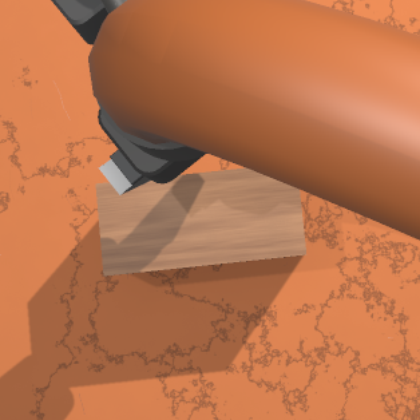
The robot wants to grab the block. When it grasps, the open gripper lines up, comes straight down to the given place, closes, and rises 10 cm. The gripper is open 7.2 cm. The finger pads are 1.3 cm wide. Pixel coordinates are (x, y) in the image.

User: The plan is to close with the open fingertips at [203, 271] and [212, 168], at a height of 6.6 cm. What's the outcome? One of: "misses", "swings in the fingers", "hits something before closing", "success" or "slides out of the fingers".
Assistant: success
